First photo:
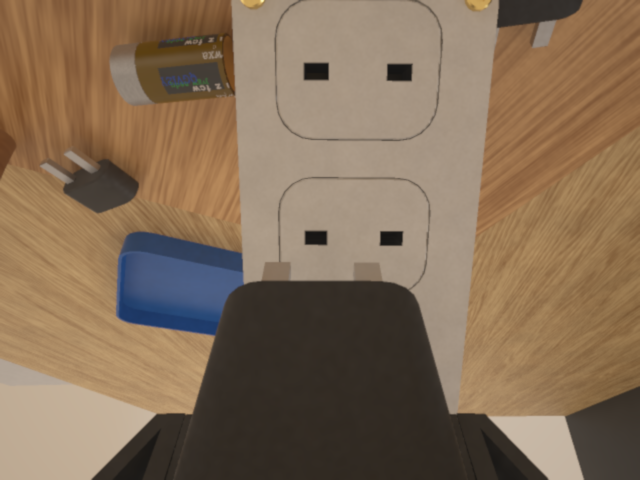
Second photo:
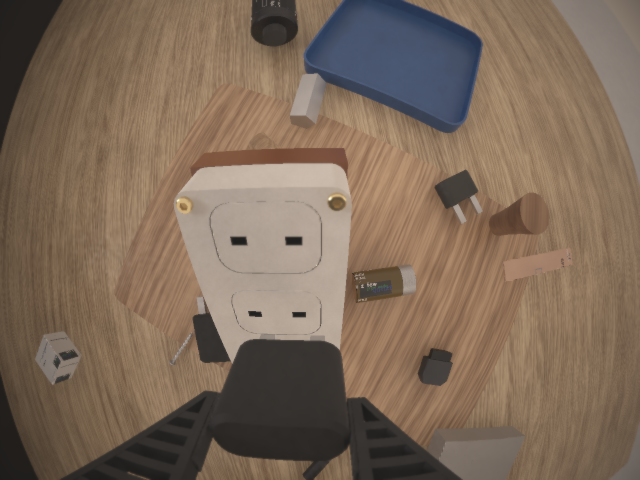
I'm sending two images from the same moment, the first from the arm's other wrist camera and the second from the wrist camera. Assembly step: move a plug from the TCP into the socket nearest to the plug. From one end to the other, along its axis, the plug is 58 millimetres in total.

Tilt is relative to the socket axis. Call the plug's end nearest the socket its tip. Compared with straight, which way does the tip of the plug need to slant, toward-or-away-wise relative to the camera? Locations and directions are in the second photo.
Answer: Toward the camera
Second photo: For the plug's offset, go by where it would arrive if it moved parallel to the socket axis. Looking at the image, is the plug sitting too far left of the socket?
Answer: No
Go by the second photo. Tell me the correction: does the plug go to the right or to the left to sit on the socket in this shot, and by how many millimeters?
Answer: To the left, 8 millimeters
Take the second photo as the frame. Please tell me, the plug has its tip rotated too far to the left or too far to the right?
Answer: Too far to the right.
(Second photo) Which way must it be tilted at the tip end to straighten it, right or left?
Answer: left
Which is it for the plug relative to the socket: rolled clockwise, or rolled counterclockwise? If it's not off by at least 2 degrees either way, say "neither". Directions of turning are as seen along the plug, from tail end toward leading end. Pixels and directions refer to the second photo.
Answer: neither
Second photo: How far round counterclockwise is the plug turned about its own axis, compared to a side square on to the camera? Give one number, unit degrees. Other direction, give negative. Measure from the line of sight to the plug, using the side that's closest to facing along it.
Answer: +9
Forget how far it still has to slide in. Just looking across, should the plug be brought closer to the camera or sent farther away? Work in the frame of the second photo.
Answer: farther away
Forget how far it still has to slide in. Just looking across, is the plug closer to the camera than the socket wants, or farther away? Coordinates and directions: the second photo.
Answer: closer
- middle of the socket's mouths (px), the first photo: (353, 238)
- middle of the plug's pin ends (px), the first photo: (322, 267)
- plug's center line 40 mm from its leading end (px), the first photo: (321, 419)
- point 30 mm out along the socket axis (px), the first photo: (363, 270)
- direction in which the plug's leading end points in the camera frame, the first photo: [-0.01, -0.58, 0.82]
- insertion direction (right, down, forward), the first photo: [0.00, -0.23, 0.97]
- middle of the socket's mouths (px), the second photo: (276, 314)
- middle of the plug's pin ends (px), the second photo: (292, 338)
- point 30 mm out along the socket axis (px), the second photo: (270, 367)
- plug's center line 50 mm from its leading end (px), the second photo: (280, 425)
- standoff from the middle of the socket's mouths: 16 mm
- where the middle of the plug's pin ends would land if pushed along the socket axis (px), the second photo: (294, 310)
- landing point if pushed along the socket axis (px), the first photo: (322, 249)
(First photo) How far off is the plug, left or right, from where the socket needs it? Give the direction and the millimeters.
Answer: 9 mm left
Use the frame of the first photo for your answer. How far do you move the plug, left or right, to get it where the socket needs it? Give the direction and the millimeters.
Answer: 9 mm right
